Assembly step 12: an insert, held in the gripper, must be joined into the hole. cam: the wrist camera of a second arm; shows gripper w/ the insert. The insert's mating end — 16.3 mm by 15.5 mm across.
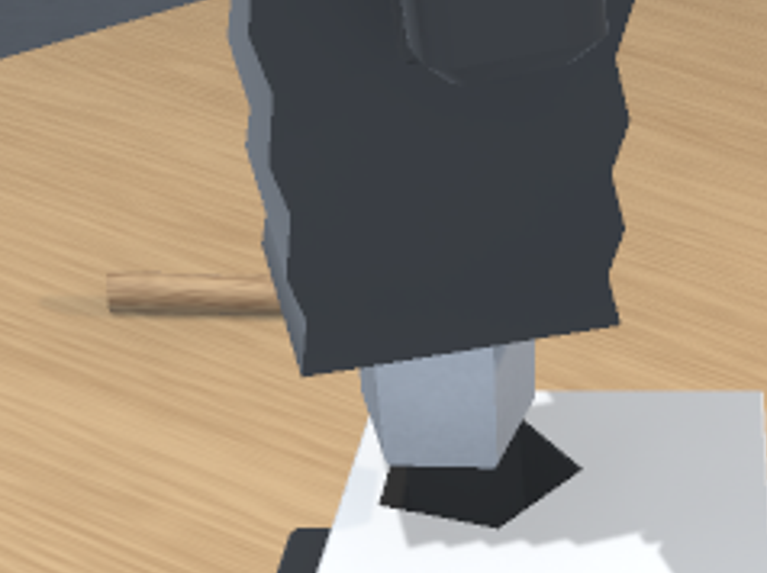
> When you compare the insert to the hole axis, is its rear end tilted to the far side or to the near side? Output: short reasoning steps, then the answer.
If it were straight, the insert would be seen about 59° from end-on
It's seen about 50° from end-on
Its rear end leans 59 - 50 = 9° to the near side, so its leading end points to the far side
Answer: near side

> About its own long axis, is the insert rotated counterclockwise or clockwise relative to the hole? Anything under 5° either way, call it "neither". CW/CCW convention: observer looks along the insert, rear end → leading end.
counterclockwise

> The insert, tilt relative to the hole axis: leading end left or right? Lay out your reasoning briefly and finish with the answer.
Leading end at (447, 419)
30 mm back along its center line: (428, 127)
If it were straight, that would be at (408, 102)
The difference has a component of 16.9 px right
At about 12.65 px/mm, that's 16.9 / 12.65 = 1.3 mm
Its rear end leans asin(1.3 / 30) = 2° that way, so its leading end points left
Answer: left
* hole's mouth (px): (475, 469)
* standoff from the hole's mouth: 5.5 mm
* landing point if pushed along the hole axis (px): (453, 468)
